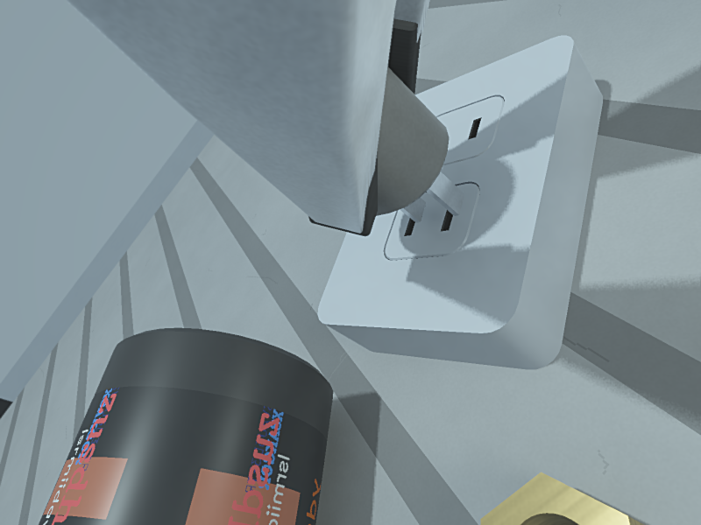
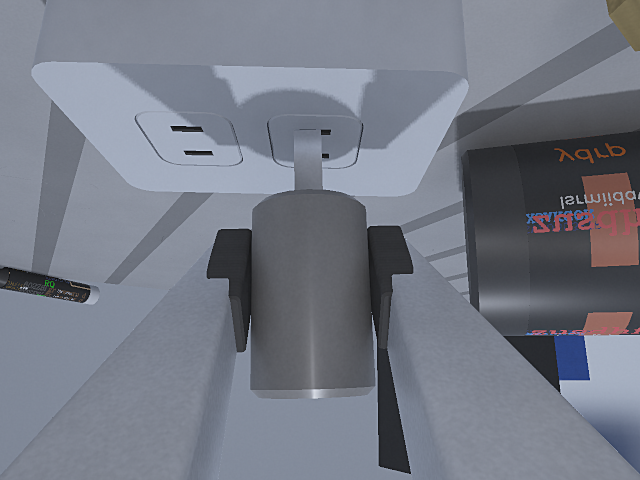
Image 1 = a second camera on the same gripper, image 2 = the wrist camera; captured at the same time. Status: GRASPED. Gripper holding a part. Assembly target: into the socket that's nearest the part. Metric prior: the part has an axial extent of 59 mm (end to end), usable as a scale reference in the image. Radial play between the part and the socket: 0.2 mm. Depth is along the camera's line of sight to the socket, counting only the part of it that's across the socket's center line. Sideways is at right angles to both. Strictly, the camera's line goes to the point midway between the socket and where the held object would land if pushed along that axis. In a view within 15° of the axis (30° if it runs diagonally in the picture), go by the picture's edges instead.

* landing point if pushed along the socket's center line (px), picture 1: (444, 214)
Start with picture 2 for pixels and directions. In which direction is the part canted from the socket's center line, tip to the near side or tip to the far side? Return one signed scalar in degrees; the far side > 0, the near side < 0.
-1
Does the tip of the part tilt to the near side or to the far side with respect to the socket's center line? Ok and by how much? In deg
near side, 1°
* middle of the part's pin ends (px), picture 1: (440, 209)
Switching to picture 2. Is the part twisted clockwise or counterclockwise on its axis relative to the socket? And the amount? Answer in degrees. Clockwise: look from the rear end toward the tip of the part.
0°
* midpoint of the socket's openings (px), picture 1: (428, 221)
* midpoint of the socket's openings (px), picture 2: (315, 144)
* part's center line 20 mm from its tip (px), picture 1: (391, 167)
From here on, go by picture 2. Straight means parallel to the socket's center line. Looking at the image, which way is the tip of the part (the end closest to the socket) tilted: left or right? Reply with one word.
left
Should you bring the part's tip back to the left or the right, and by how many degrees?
The right, 3°
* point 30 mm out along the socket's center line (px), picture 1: (356, 154)
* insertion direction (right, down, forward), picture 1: [0.67, 0.48, 0.57]
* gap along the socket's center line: 2.1 mm
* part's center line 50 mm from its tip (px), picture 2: (312, 352)
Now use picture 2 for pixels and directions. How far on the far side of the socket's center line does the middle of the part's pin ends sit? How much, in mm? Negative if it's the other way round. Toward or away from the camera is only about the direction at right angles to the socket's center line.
-4.8
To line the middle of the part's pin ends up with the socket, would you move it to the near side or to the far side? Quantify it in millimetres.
far side, 4.8 mm
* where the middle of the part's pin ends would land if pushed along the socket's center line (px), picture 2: (307, 135)
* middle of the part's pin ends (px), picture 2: (307, 142)
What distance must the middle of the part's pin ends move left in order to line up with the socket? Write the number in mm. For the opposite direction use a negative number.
-1.9
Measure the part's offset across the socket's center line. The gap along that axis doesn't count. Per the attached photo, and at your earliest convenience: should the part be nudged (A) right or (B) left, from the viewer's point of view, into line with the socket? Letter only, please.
A
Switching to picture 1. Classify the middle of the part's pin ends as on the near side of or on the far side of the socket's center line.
near side
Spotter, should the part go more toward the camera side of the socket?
No
